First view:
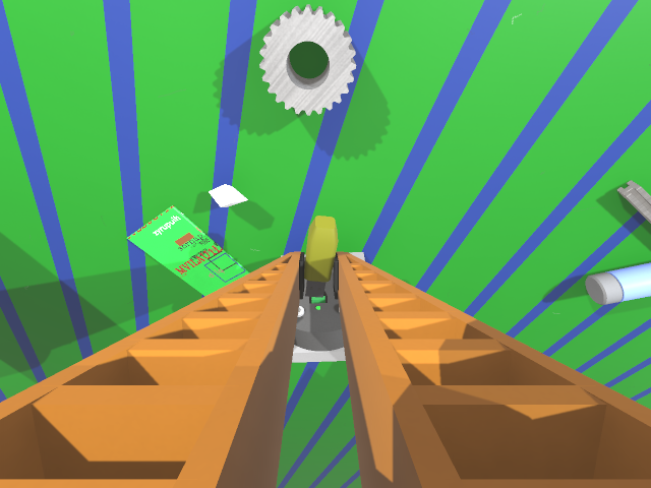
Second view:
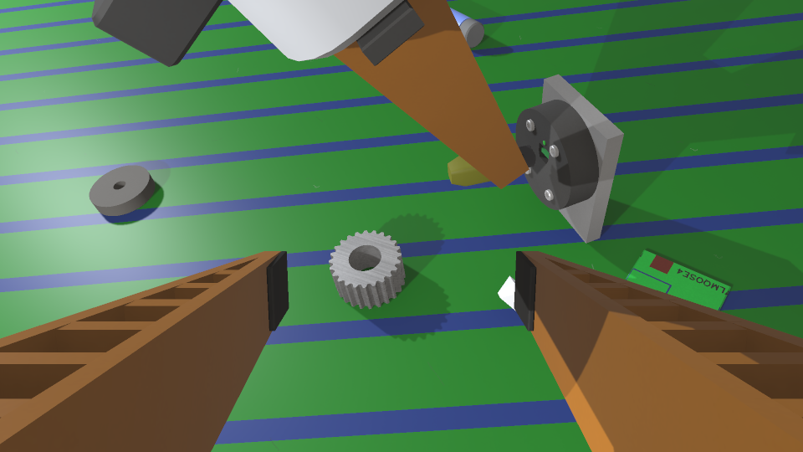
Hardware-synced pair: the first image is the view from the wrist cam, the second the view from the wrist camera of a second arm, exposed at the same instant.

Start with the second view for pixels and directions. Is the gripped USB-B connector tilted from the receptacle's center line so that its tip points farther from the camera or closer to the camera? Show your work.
Tip at (532, 156)
30 mm back along its center line: (468, 169)
If it were straight, that would be at (472, 177)
The difference has a component of 2.5 px farther from the camera
At about 0.67 px/mm, that's 2.5 / 0.67 = 3.7 mm
Its tail end leans asin(3.7 / 30) = 7° that way, so its tip points closer to the camera
Answer: closer

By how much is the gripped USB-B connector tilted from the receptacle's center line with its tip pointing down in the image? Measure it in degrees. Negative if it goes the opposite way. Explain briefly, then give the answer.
Tip at (532, 156)
30 mm back along its center line: (468, 169)
If it were straight, that would be at (472, 177)
The difference has a component of 8.7 px up in the image
At about 2.23 px/mm, that's 8.7 / 2.23 = 3.9 mm
Its tail end leans asin(3.9 / 30) = 7° that way, so its tip points down in the image
Answer: 7

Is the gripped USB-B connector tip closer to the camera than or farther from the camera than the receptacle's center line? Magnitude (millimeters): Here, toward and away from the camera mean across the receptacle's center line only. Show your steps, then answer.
The second view: tip at (532, 156), receptacle at (543, 154)
The first view: tip at (314, 291), receptacle at (318, 296)
Let g be the gap along the axis, d the offset away from the second view's camera, and s the offset downward in the second view
s ≈ -0.6 mm
In the second view it looks 4.8 mm out along the axis: 0.91 g + 0.42 d = 4.8
In the first view it looks -1.6 mm across the axis (right is positive): 0.74 d - 0.67 s = -1.6
Solving: g = 6.5 mm, d = -2.7 mm
Answer: 2.7 mm closer
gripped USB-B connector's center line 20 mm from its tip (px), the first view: (319, 258)
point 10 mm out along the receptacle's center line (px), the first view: (316, 281)
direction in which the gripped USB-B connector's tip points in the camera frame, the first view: [-0.12, 0.78, 0.62]
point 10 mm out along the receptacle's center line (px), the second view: (524, 160)
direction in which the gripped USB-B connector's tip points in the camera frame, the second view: [0.98, -0.21, 0.03]
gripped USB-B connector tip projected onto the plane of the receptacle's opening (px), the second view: (545, 151)
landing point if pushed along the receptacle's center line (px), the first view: (315, 300)
